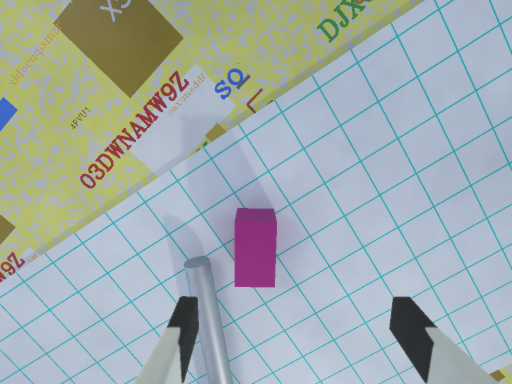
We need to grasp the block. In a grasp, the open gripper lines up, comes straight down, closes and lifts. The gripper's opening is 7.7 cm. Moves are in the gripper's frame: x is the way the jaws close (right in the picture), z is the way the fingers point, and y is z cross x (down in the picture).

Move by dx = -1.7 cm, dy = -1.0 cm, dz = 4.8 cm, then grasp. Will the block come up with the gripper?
No
